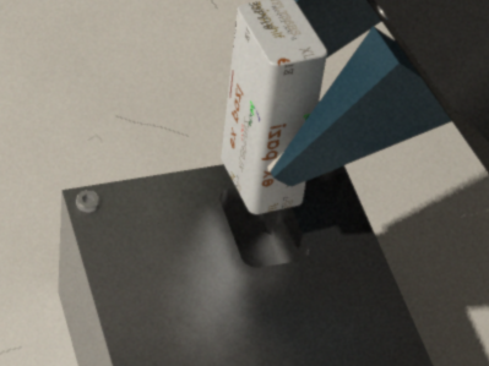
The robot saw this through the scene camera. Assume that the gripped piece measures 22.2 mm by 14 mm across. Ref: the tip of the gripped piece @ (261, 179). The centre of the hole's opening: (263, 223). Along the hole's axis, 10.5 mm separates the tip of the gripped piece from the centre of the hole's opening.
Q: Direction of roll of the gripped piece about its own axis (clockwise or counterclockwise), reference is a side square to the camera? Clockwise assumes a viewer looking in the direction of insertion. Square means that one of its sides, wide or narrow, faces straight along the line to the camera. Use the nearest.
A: Counterclockwise
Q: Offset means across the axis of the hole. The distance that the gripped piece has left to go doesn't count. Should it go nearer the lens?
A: Yes
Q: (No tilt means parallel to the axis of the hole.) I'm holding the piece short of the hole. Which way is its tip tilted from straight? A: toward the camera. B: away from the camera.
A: A
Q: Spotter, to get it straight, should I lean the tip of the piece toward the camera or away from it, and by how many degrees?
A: Away from the camera, 5°
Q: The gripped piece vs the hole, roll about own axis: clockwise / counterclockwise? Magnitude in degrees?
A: Counterclockwise, 4 degrees
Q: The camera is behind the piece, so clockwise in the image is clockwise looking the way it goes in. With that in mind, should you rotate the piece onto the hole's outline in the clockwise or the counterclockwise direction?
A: Rotate it in the clockwise direction.
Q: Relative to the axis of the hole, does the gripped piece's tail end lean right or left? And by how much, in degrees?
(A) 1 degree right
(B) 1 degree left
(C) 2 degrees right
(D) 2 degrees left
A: D
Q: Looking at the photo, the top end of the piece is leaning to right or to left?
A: left
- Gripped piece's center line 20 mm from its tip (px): (269, 120)
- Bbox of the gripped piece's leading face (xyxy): [218, 144, 304, 216]
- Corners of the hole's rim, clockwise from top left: (216, 190), (280, 180), (312, 258), (245, 269)
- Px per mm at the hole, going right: 4.0
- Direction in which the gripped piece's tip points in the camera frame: [-0.01, 0.69, 0.72]
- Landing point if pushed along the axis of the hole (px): (255, 205)
